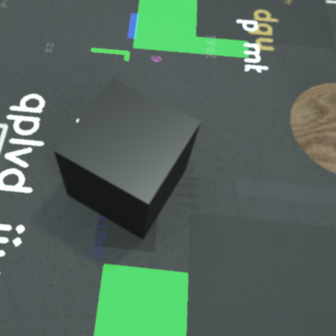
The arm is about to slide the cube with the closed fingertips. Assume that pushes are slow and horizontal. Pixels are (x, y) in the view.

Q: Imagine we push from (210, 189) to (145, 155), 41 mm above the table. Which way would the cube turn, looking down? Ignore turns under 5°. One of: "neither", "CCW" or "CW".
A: neither
